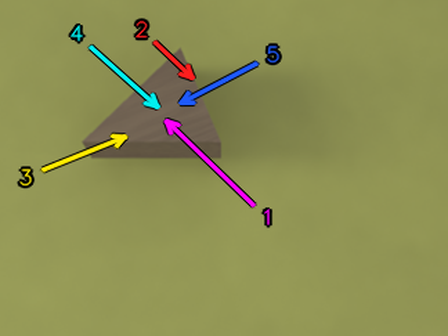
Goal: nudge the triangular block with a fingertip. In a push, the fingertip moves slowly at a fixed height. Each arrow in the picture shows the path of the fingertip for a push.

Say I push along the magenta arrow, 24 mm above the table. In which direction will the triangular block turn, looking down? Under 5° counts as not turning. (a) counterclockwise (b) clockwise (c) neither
a
